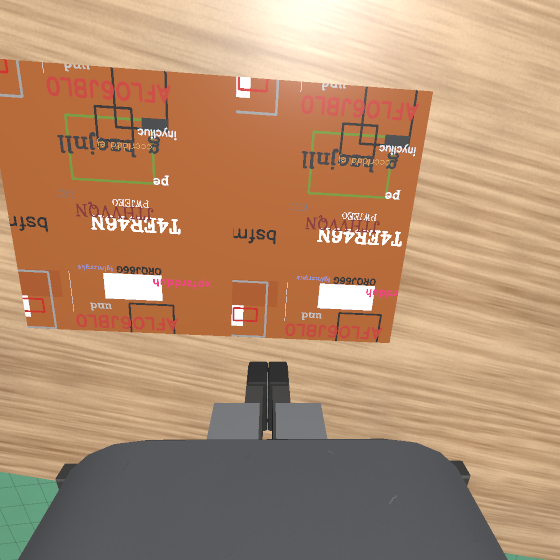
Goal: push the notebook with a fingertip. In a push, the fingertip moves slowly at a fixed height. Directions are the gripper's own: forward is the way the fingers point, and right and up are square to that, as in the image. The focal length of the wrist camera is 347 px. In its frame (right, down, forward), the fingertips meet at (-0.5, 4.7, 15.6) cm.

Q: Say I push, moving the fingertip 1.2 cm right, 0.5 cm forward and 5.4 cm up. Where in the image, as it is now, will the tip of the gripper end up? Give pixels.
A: (297, 269)

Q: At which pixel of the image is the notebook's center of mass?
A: (215, 217)

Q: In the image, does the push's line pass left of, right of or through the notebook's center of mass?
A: Right of it

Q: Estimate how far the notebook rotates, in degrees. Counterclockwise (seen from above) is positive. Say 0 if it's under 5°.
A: 21

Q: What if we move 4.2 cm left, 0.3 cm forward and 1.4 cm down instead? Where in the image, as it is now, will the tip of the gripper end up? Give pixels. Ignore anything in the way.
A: (177, 403)

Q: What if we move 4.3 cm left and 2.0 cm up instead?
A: (165, 346)
